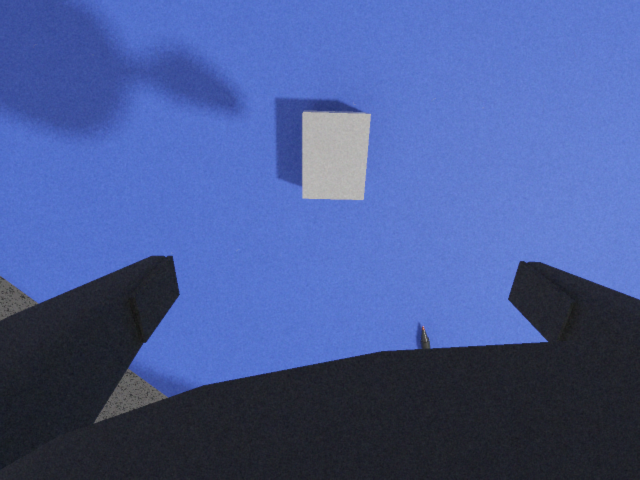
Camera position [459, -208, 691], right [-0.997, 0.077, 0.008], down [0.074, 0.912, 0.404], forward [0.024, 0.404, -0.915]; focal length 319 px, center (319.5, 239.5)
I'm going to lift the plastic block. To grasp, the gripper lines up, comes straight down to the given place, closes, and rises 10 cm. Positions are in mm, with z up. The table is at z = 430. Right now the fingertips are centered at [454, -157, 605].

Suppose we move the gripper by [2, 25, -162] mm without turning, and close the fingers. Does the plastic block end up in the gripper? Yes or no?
No
